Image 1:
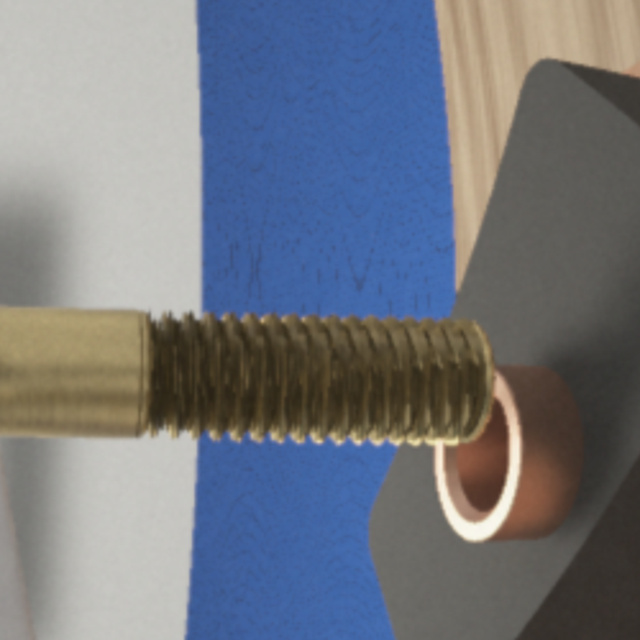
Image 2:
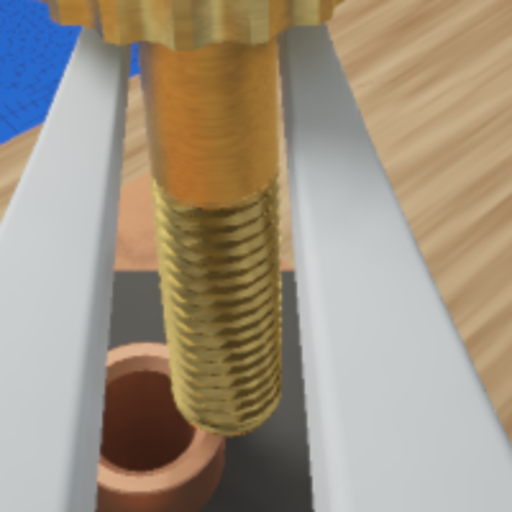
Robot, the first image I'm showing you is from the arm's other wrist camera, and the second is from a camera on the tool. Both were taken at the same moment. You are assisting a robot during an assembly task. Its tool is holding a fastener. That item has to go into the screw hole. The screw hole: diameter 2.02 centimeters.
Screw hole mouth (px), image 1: (474, 452)
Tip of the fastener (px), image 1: (470, 381)
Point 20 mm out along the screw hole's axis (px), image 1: (372, 452)
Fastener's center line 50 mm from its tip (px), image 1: (164, 375)
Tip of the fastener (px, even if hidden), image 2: (227, 389)
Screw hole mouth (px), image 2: (143, 412)
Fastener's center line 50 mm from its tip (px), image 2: (215, 180)
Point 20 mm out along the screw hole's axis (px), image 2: (139, 345)
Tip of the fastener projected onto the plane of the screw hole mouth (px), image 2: (226, 411)
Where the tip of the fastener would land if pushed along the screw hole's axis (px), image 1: (506, 382)
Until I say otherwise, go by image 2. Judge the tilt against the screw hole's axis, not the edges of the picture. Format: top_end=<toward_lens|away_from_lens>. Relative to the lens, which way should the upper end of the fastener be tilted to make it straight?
top_end=toward_lens
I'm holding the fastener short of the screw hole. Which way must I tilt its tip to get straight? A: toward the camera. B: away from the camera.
B
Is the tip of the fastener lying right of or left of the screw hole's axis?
Right
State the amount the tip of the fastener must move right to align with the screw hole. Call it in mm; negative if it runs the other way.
-15
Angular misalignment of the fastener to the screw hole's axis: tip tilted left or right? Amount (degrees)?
Right, 3 degrees
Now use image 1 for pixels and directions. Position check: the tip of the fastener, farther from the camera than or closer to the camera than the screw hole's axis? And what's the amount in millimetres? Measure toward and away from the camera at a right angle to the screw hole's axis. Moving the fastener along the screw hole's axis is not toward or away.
Closer, 10 mm
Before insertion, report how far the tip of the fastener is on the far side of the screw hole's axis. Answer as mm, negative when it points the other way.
-10
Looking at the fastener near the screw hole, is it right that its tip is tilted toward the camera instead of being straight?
Yes
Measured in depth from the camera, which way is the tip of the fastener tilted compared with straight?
Toward the camera
